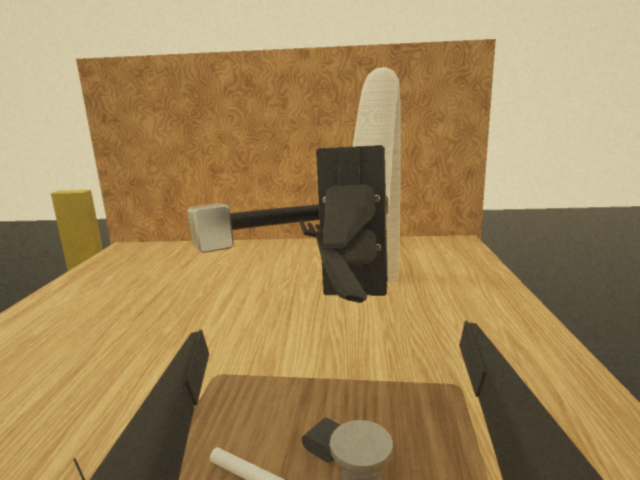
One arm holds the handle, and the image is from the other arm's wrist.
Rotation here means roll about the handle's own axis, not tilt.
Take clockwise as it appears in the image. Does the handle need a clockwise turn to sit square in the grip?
No
